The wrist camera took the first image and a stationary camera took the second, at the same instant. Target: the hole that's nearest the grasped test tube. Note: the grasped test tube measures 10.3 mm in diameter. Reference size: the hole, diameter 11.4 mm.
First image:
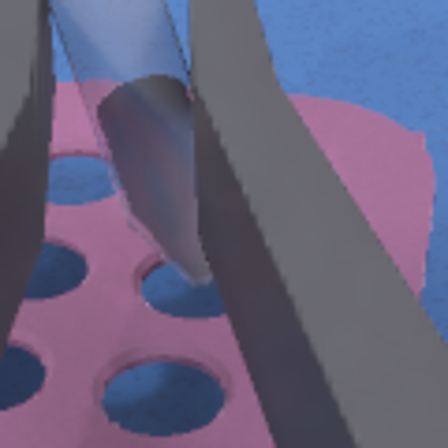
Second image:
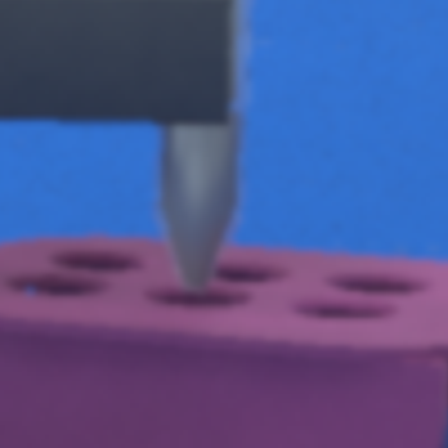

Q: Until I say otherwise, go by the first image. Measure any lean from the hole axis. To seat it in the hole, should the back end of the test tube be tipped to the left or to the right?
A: right
